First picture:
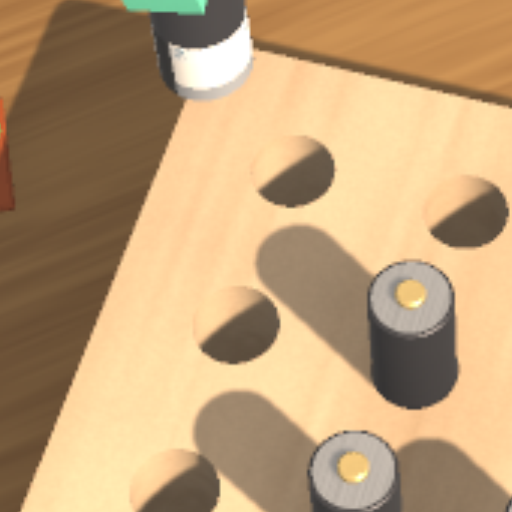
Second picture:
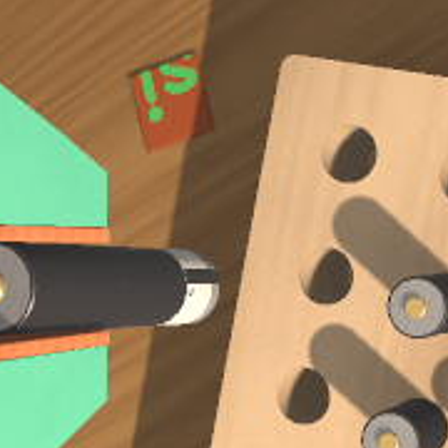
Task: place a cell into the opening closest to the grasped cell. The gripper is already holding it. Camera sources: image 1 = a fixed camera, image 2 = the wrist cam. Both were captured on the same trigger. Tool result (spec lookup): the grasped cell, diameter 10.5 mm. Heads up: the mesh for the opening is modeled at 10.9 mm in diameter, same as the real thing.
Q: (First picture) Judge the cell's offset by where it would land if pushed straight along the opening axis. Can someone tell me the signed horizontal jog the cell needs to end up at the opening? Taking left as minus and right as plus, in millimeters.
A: -0.8 mm
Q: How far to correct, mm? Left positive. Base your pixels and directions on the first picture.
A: 0.8 mm
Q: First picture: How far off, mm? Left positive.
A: -0.8 mm
